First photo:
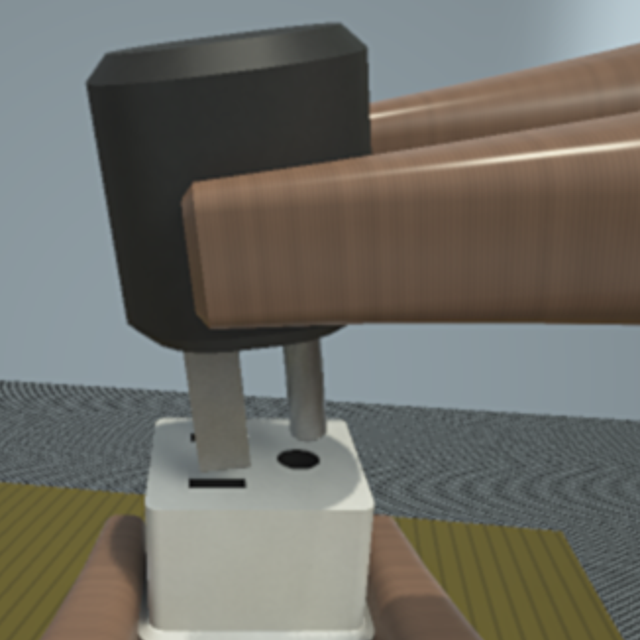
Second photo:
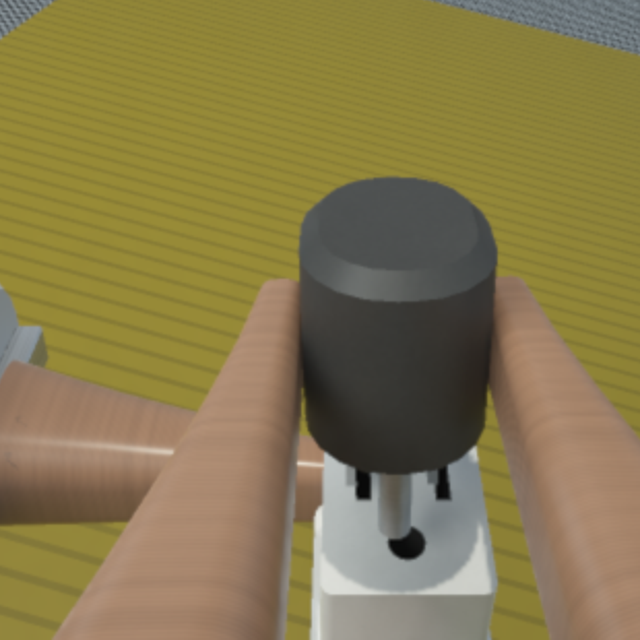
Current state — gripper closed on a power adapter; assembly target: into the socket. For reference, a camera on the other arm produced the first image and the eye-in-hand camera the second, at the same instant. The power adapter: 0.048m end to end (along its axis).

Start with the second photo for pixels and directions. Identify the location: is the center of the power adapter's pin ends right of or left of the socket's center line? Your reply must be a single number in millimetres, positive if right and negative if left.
-2
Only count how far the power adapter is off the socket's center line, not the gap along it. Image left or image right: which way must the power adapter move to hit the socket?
Image right
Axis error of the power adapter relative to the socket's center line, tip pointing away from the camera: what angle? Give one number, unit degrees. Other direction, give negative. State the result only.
-6.6
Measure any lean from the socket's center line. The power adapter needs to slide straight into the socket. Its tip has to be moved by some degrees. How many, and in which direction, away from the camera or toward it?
6.6 degrees, away from the camera.
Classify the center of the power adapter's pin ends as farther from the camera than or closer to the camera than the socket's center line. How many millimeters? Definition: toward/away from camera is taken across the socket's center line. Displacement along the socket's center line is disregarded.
Closer, 1 mm
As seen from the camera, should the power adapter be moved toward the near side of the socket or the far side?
far
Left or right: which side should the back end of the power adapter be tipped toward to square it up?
Right
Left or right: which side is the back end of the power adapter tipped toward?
Left
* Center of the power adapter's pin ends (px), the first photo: (263, 439)
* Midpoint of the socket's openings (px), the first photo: (254, 459)
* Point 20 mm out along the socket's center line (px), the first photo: (258, 317)
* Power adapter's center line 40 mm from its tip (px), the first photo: (230, 120)
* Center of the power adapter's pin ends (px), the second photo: (392, 496)
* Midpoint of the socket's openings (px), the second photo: (404, 508)
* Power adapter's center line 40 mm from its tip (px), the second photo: (396, 274)
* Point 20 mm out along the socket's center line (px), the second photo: (412, 419)
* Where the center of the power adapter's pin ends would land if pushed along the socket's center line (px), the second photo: (391, 513)
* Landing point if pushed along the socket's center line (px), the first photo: (263, 467)
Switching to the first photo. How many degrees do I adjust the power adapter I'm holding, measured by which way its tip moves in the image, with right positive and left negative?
-6.7°
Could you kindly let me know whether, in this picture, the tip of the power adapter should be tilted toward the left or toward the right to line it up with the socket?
The tip should be tilted toward the left.
